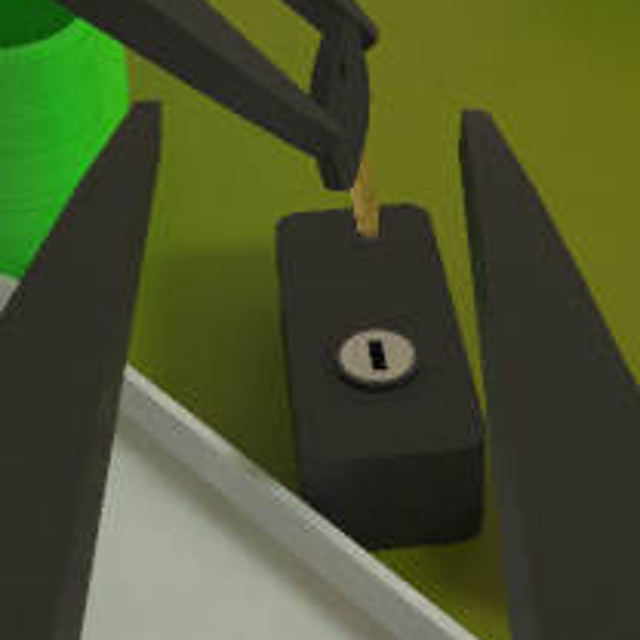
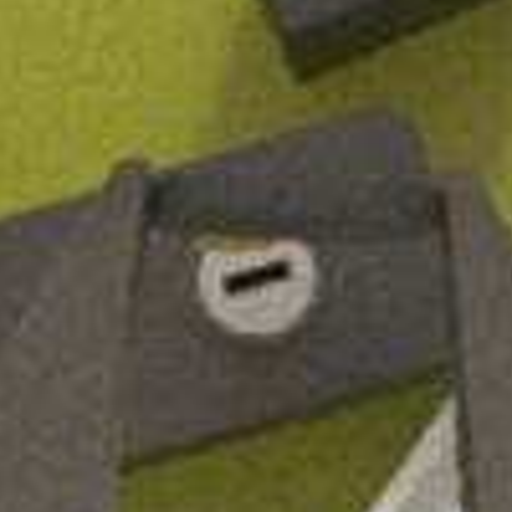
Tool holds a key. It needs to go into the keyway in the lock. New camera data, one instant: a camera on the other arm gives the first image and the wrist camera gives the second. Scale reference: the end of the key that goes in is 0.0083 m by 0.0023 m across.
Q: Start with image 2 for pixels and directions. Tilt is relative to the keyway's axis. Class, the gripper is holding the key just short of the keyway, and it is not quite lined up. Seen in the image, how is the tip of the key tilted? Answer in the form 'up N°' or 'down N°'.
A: up 5°
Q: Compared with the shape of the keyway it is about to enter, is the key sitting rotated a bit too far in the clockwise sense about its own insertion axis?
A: Yes
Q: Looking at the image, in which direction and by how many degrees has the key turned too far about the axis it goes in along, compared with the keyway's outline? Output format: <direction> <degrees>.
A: clockwise 18
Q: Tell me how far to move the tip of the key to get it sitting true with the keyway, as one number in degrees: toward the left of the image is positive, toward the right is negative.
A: -15°
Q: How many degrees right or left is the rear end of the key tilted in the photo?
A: 15° right.
